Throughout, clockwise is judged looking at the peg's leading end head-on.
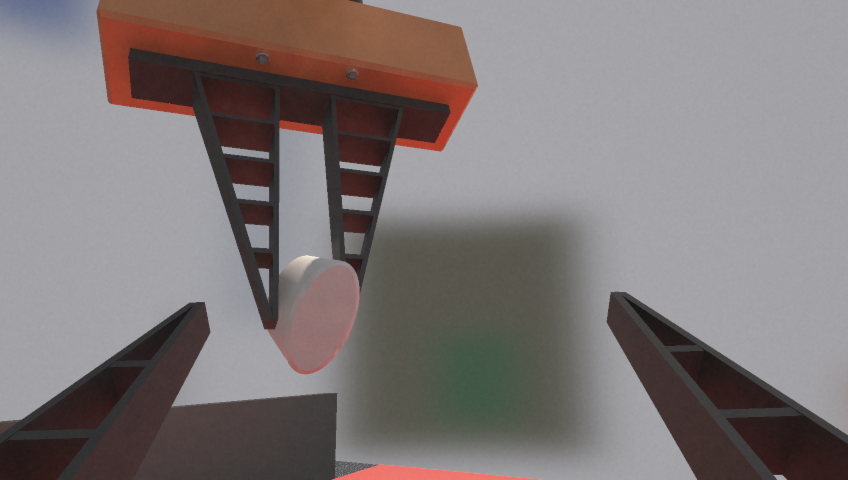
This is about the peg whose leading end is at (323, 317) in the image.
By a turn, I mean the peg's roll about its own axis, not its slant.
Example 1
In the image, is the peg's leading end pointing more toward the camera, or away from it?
toward

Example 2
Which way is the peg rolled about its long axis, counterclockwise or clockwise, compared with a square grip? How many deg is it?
18° clockwise

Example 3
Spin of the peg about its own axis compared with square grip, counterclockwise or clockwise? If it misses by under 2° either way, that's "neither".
clockwise
